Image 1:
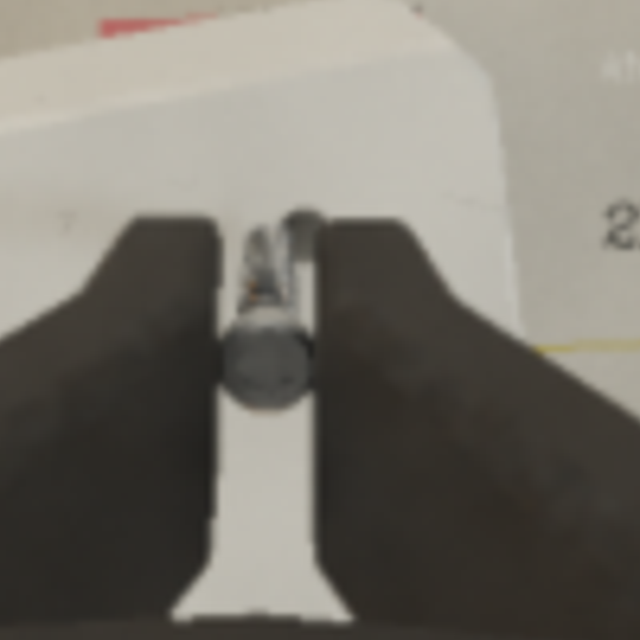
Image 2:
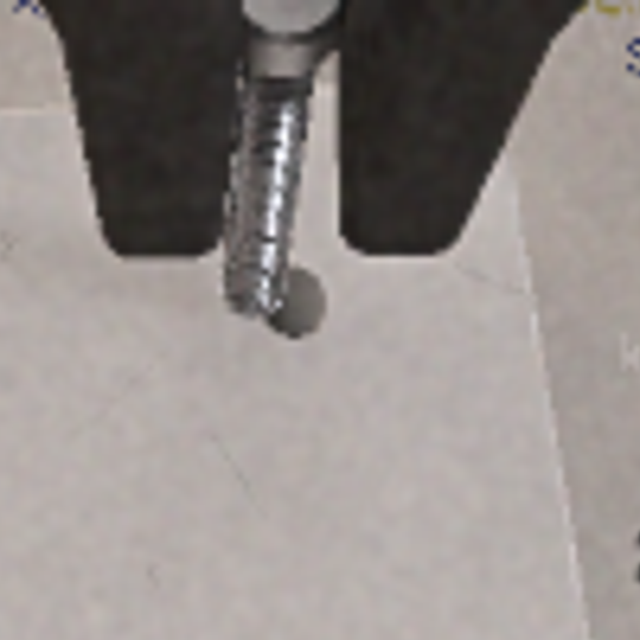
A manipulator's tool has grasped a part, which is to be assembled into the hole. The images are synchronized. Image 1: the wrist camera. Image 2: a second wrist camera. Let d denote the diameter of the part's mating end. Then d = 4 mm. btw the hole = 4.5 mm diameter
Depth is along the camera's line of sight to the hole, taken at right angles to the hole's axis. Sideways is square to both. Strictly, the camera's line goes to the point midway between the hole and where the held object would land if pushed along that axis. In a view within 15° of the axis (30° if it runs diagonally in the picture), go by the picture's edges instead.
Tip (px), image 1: (268, 247)
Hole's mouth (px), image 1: (303, 236)
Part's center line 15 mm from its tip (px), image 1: (267, 304)
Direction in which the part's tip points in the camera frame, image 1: [0.05, -0.38, 0.93]
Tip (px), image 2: (251, 289)
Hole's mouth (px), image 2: (291, 301)
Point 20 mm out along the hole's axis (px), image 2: (390, 124)
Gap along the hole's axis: 2 mm
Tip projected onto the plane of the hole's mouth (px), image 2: (245, 301)
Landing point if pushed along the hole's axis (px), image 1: (264, 241)
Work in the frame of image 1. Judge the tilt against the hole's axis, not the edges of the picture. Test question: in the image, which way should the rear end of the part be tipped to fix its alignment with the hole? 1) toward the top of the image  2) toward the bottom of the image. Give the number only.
2
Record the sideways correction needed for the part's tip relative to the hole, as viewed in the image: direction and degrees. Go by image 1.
Left, 11°
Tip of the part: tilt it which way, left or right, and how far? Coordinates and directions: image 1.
11° to the left
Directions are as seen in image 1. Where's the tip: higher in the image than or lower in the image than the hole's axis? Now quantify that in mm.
0 mm
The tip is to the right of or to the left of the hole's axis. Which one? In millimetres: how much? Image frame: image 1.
3 mm left
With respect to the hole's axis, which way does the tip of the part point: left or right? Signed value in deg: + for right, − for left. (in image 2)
+11
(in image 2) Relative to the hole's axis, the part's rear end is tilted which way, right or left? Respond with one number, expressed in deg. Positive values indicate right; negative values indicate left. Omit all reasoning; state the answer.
-11
